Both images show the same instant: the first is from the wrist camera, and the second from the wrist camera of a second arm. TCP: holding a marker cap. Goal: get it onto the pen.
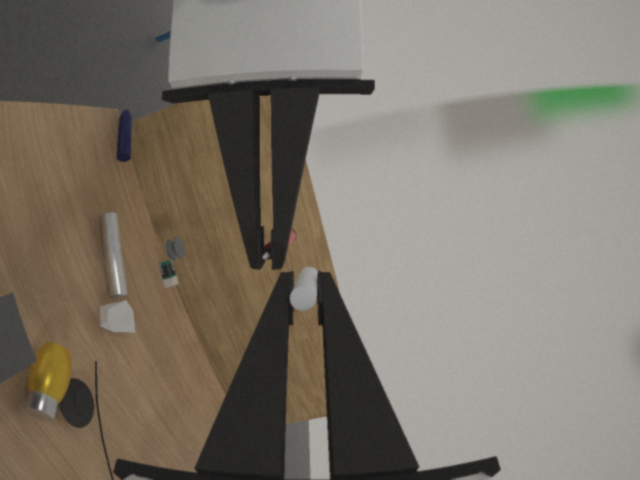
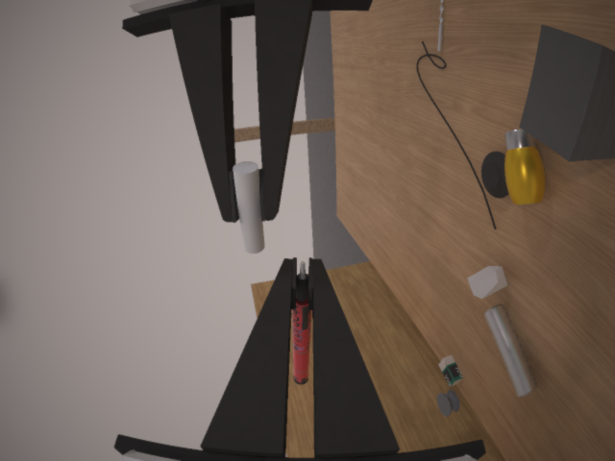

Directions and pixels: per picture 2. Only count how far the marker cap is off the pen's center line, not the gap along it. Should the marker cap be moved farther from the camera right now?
No
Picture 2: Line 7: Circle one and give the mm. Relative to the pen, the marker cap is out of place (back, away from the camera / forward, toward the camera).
Back, away from the camera, 13.3 mm
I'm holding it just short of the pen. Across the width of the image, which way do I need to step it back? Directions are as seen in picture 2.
To the right.
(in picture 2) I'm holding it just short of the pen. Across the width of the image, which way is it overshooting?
To the left.
